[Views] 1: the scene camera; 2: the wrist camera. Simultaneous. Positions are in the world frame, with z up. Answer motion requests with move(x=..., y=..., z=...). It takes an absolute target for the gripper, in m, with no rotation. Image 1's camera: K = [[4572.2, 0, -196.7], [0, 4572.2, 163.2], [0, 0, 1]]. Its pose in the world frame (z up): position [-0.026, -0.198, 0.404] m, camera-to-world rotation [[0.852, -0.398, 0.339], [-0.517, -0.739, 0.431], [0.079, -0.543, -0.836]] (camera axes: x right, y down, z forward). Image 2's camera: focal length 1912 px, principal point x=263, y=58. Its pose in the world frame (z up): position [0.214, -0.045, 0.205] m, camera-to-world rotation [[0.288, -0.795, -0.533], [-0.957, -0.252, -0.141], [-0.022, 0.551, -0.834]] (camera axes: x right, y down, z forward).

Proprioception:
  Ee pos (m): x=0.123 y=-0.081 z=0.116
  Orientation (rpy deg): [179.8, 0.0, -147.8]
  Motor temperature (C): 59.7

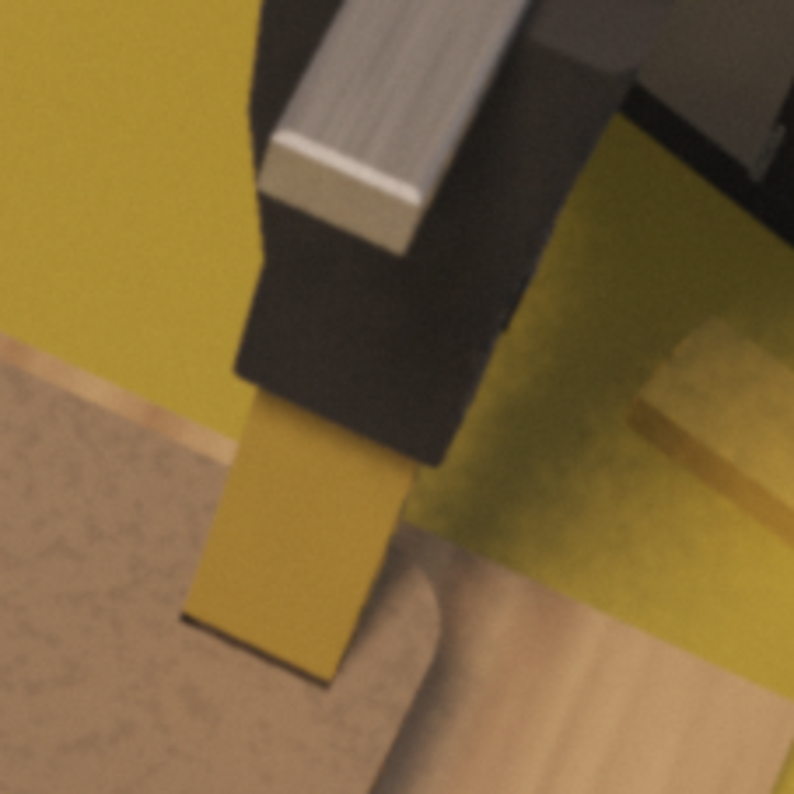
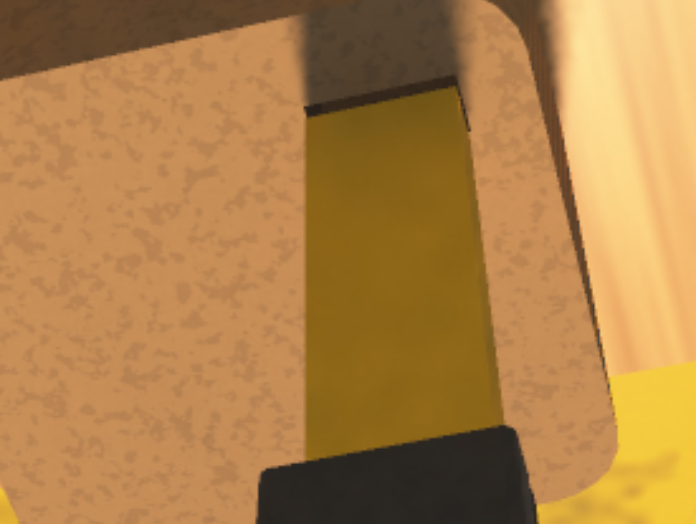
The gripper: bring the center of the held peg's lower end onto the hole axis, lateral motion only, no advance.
move(x=0.123, y=-0.081, z=0.116)
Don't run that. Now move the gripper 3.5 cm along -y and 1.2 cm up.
move(x=0.123, y=-0.116, z=0.128)
